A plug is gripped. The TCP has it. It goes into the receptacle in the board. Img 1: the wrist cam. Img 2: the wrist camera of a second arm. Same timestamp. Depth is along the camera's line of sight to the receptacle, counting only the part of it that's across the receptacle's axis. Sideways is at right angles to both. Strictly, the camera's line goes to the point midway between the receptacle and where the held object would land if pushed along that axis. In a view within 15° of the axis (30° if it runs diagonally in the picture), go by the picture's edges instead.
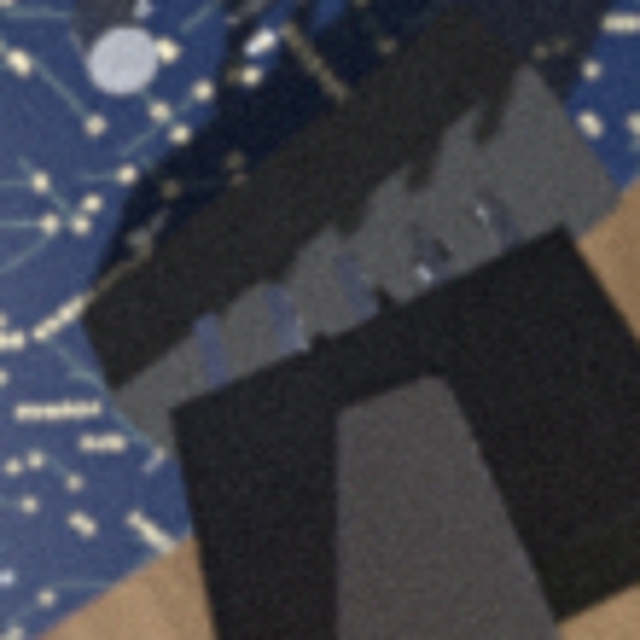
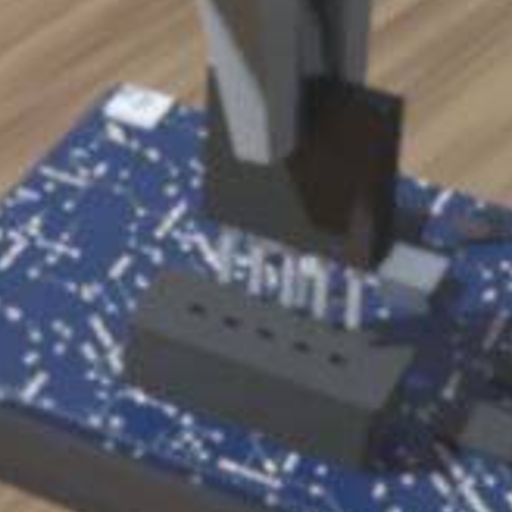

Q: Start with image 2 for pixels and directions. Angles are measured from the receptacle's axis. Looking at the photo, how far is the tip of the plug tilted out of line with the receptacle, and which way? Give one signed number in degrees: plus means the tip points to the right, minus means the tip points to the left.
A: 5°
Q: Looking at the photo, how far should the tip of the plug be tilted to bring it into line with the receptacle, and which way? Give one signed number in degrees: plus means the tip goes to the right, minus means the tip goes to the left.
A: -5°
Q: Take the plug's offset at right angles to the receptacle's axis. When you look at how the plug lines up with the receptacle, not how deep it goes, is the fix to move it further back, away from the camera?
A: No
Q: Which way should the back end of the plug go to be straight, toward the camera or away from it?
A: Toward the camera, by 6°.
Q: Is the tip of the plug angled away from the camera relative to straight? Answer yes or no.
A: no
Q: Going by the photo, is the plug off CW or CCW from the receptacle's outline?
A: It's off 12° CW.
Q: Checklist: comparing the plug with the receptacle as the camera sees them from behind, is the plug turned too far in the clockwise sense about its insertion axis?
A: Yes
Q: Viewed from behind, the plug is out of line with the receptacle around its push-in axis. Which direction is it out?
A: Clockwise
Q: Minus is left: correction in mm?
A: -1.9 mm
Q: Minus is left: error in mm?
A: 1.9 mm
